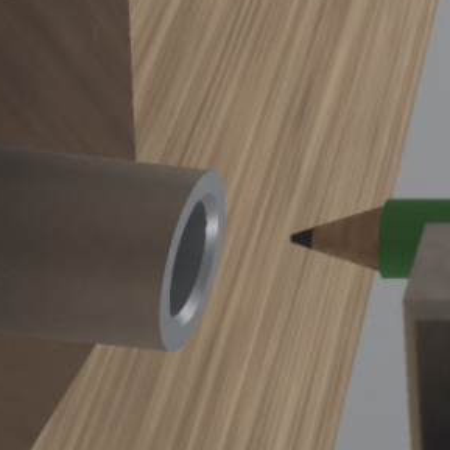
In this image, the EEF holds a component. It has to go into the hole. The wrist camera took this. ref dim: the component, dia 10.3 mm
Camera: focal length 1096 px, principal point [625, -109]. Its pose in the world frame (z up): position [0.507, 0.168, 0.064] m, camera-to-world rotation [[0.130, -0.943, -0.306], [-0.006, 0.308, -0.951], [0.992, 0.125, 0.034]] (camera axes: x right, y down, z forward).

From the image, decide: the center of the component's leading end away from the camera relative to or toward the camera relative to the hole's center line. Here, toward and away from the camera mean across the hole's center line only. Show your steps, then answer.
Leading end at [291, 238], hole at [195, 259]
Gap along the axis ≈ 13.7 mm
Pushed straight in, it lands at [189, 226]
Its miss has a component of 13.0 px toward the camera
Scale that way ≈ 2.19 px/mm
Offset = 13.0 / 2.19 = 5.9 mm
Final answer: Toward
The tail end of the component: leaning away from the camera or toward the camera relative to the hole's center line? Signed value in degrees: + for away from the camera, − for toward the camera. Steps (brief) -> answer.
If it were straight, the component would be seen about 78° from end-on
It's seen about 74° from end-on
Its tail end leans 78 - 74 = 4° toward the camera, so its leading end points away from the camera
Final answer: -4
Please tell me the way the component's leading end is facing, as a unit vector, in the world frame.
[-0.12, 0.01, -0.99]
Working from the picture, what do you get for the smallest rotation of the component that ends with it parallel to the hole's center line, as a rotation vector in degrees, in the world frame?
[-1, -7, 0]
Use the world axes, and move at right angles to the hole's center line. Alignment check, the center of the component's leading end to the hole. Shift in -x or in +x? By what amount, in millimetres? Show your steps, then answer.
Move down in the image ≈ 4.0 mm, along [-0.79, 0.61, 0.00]
Move away from the camera ≈ 6.0 mm, along [-0.61, -0.79, 0.00]
x: 4.0 × -0.79 + 6.0 × -0.61 = -6.8 mm
Final answer: -x, 6.8 mm
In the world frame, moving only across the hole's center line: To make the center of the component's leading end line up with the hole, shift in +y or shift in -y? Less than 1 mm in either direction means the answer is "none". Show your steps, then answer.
Move down in the image ≈ 4.0 mm, along [-0.79, 0.61, 0.00]
Move away from the camera ≈ 6.0 mm, along [-0.61, -0.79, 0.00]
y: 4.0 × 0.61 + 6.0 × -0.79 = -2.3 mm
Final answer: -y
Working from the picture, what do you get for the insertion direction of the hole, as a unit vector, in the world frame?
[0.00, 0.00, -1.00]
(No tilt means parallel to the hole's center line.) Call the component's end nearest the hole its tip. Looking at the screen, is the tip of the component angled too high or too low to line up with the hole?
Too low
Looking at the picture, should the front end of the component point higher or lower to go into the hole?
higher
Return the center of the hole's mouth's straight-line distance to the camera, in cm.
17.1 cm
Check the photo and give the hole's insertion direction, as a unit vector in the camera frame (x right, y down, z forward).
[-0.99, -0.13, -0.03]
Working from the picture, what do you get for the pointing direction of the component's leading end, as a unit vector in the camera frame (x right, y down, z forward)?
[-1.00, 0.00, -0.01]
